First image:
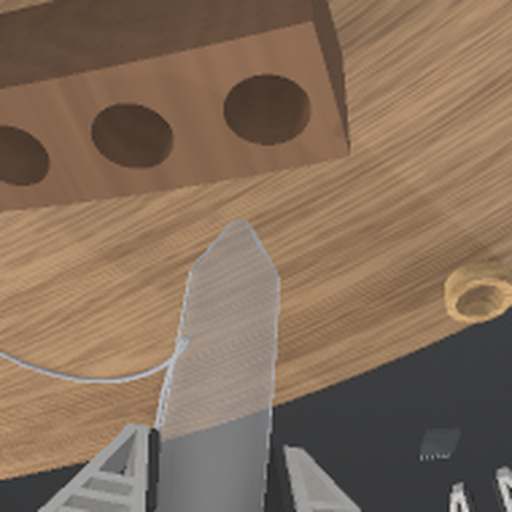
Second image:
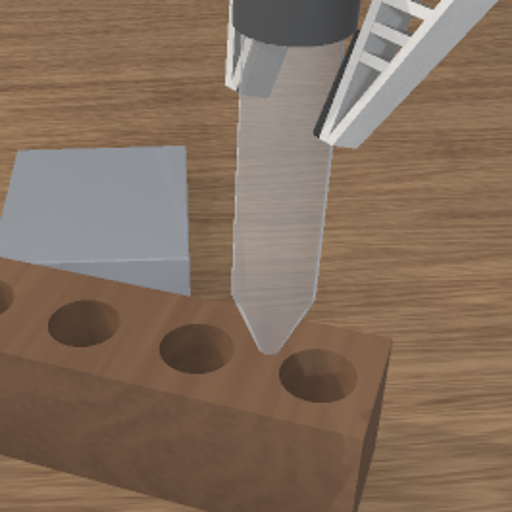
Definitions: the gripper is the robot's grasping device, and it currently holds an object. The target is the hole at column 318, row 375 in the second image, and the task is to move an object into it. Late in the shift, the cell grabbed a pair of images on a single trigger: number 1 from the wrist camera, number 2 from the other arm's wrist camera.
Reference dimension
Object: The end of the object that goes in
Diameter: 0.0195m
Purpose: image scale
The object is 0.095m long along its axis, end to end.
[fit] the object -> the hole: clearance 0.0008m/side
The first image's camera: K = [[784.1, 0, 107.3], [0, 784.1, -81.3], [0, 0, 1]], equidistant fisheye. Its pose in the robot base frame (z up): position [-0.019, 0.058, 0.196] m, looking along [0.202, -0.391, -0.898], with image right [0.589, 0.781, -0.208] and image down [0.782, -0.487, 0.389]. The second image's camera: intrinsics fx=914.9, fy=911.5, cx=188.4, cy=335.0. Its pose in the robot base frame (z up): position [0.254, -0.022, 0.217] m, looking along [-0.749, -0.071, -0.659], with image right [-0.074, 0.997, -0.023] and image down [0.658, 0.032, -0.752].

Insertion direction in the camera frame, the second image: [0.02, 0.75, 0.66]
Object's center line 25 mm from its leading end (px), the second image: (275, 265)
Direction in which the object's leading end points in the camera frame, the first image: [0.20, -0.36, 0.91]
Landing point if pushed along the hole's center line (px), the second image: (266, 407)
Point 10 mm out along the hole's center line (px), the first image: (265, 137)
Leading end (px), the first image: (239, 226)
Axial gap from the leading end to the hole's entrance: 20.7 mm
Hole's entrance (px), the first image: (267, 111)
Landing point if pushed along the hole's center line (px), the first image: (246, 168)
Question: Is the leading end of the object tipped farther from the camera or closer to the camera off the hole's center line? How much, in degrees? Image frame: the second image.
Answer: 1° closer
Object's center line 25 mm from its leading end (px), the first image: (231, 307)
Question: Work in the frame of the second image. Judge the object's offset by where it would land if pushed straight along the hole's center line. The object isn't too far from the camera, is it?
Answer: No, it isn't.
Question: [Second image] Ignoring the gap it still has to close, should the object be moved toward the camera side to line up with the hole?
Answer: No
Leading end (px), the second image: (269, 348)
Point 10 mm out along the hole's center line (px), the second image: (320, 347)
